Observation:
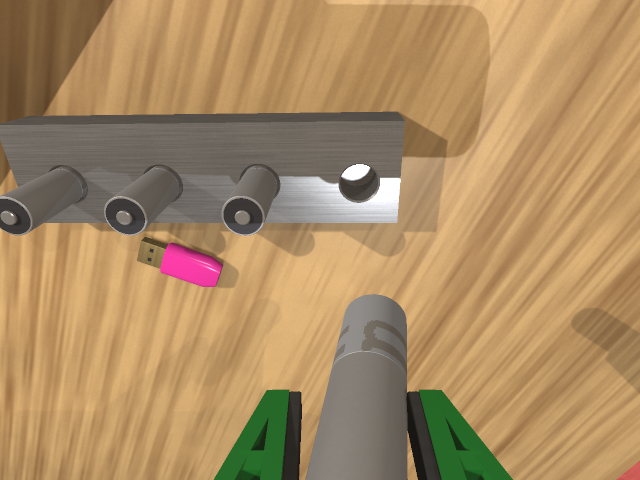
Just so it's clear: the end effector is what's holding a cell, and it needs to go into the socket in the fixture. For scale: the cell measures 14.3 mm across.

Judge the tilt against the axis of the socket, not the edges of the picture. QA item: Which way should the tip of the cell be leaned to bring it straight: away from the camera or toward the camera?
The tip should be leaned 4.5° toward the camera.
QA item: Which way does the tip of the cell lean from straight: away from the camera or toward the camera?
The tip leans 4.5° away from the camera.
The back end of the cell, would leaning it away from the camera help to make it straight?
Yes
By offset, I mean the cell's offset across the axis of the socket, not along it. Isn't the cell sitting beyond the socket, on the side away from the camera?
Yes
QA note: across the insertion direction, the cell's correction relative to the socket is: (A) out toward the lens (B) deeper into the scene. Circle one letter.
A
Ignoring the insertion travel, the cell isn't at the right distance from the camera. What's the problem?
It's too far from the camera.
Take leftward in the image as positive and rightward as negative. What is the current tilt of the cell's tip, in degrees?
-8.0°
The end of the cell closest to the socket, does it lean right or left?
It leans right.
